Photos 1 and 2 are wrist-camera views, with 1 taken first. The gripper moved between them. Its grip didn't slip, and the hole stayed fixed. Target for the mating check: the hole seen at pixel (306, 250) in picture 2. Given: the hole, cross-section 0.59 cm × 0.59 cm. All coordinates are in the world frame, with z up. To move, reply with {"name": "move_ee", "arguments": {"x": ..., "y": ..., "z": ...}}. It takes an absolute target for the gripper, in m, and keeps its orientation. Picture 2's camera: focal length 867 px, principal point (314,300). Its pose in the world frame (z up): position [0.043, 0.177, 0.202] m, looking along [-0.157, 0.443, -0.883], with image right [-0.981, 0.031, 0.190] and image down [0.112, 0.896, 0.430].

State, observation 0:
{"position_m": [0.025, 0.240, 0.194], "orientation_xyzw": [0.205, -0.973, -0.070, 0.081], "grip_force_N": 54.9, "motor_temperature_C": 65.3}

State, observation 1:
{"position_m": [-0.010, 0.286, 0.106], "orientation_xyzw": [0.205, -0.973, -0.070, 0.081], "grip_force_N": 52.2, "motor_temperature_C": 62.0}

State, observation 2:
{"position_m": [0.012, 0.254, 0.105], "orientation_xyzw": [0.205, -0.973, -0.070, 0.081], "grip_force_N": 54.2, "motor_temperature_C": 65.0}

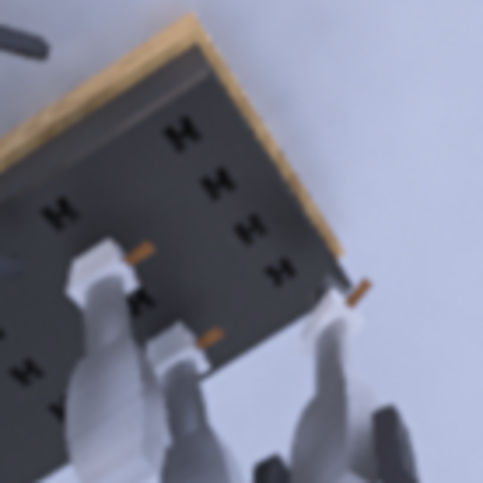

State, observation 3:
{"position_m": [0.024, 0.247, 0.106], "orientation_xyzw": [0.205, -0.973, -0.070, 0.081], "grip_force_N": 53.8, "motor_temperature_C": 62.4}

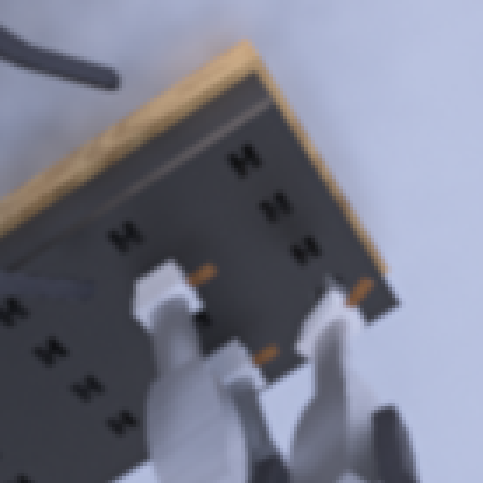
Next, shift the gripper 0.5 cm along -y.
{"name": "move_ee", "arguments": {"x": 0.024, "y": 0.242, "z": 0.106}}
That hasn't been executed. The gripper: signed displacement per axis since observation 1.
[0.034, -0.039, 0.000]
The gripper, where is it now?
[0.024, 0.247, 0.106]
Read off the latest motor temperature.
62.4 C
